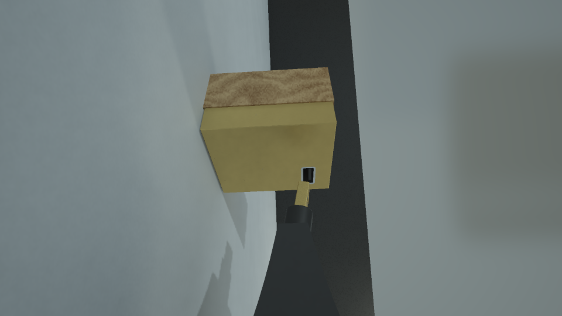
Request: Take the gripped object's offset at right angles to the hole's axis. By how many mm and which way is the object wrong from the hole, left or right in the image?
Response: 2.3 mm left
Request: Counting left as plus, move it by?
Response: -2.3 mm
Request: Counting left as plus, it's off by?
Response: 2.3 mm
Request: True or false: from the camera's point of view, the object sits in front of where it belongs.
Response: True
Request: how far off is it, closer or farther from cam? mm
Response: closer, 13.7 mm
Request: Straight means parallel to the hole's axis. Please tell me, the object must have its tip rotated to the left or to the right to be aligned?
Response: To the left.
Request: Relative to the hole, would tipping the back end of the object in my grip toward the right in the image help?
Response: Yes
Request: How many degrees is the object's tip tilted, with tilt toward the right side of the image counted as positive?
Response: 12°
